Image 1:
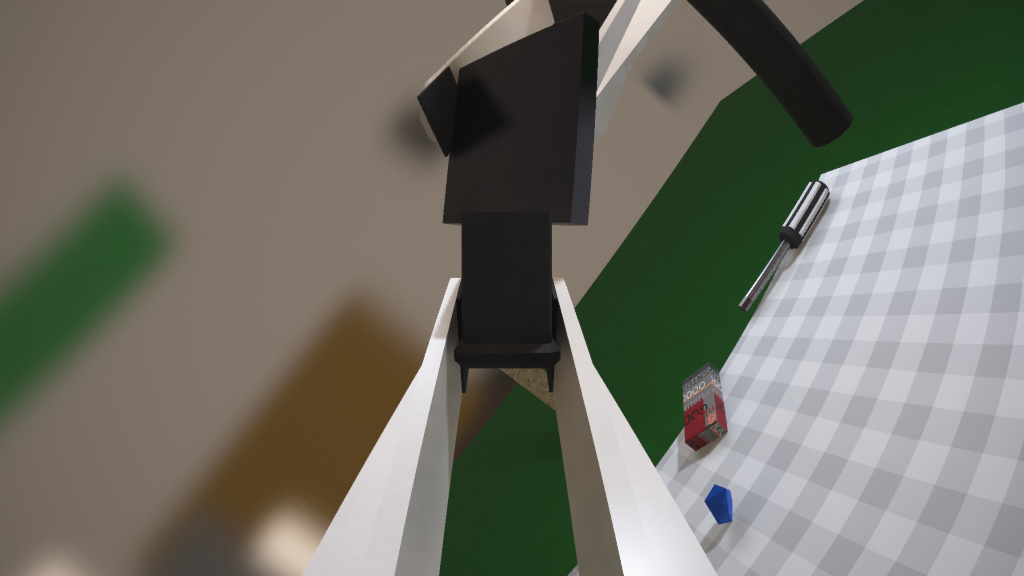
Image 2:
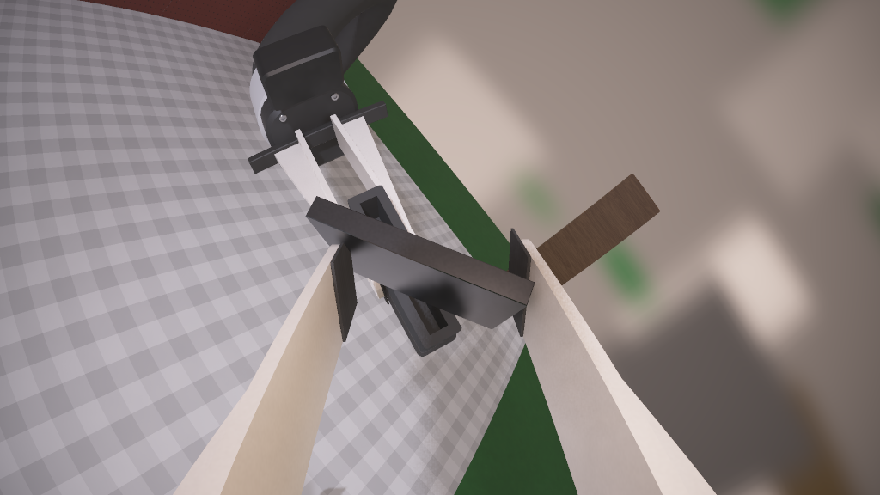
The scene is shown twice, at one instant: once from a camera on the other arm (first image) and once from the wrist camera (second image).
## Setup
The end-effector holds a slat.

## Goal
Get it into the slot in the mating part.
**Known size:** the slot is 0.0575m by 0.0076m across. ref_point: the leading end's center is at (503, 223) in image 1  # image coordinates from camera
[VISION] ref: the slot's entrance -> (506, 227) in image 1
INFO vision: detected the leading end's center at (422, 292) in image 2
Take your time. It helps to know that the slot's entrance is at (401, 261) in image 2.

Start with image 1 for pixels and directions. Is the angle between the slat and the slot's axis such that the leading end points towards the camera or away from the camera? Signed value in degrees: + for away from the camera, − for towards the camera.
+1
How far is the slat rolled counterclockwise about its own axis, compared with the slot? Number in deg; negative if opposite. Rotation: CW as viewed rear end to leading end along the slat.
+38
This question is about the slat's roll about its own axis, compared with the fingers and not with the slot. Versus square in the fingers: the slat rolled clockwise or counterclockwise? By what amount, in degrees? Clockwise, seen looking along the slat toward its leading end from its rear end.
clockwise, 24 degrees
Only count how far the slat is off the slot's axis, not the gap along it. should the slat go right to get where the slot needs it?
yes
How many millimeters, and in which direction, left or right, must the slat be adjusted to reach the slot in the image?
0.8 mm, right
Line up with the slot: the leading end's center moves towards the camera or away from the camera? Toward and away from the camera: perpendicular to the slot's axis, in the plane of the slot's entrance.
towards
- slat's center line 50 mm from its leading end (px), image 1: (518, 54)
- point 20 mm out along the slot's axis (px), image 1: (506, 146)
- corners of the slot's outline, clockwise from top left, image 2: (359, 203), (376, 195), (448, 325), (429, 335)
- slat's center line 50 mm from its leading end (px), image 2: (416, 251)
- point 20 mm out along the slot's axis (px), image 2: (402, 243)
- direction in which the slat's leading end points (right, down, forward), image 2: [-0.01, 0.30, 0.95]
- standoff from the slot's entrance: 2.2 mm
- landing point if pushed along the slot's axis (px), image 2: (421, 294)
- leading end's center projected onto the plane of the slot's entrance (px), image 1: (503, 232)
